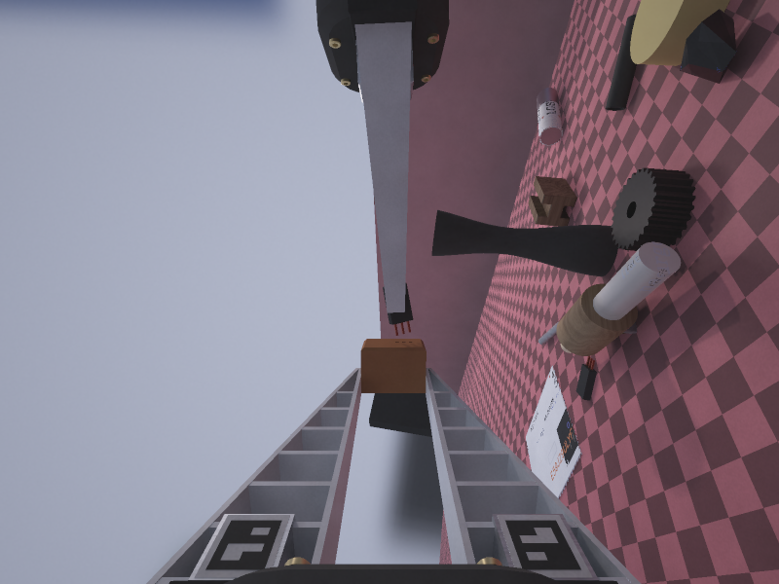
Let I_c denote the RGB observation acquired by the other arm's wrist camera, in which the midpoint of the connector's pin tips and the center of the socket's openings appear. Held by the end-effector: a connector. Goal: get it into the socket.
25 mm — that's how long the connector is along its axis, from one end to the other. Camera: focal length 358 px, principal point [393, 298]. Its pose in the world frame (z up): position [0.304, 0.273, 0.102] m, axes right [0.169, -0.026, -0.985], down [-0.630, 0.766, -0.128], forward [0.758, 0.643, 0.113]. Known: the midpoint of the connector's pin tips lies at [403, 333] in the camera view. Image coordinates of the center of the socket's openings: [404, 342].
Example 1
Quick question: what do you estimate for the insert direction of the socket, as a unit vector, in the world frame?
[-0.54, 0.84, -0.11]
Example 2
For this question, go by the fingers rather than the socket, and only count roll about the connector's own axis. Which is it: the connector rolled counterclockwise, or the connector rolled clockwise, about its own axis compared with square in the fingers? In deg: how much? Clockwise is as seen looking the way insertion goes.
Hard to tell from this view: probably between 9 deg counterclockwise and 39 deg counterclockwise. I'd look again from closer, or from another side.
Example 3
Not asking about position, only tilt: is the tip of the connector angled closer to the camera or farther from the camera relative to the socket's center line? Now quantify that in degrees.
closer, 1 deg
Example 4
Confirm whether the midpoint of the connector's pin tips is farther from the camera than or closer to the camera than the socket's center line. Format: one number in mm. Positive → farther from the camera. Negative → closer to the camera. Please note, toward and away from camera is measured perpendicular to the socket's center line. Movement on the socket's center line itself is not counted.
1
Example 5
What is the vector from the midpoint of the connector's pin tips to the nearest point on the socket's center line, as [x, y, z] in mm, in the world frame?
[-1.1, -0.8, -0.4]
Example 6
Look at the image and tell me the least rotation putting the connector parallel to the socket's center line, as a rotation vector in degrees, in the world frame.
[9, 6, 0]
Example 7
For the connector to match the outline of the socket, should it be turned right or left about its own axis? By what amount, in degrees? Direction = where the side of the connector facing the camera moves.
Can't tell exactly from this view: probably between 37 deg left and 7 deg left. I'd look again from closer, or from another side.
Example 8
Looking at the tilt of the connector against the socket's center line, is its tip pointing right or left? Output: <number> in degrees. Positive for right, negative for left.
10
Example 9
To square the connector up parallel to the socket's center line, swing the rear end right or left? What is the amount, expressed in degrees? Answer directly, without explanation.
right, 10 deg
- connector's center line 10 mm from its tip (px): [400, 314]
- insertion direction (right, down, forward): [0.00, 0.99, 0.12]
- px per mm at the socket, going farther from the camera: 0.5
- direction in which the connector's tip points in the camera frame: [0.18, 0.98, 0.09]
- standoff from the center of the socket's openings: 4 mm
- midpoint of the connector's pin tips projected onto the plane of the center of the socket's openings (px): [403, 341]
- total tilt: 11 deg
